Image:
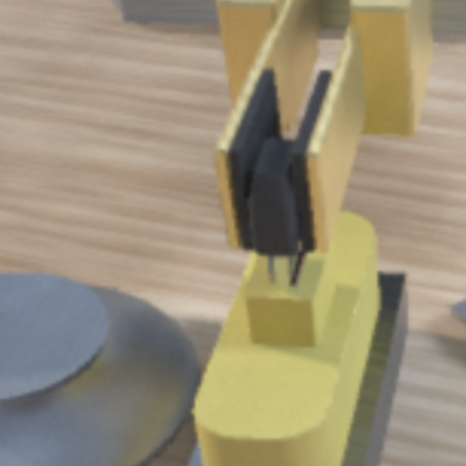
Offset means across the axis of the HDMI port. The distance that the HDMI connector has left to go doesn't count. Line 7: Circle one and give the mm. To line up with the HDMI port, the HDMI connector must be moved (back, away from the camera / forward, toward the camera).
Back, away from the camera, 3 mm
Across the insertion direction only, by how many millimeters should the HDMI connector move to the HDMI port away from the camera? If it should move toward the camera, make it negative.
+3 mm
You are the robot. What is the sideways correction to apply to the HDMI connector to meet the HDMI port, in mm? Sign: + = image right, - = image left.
+1 mm
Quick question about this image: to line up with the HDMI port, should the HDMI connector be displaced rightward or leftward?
It should be displaced rightward.
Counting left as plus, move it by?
-1 mm
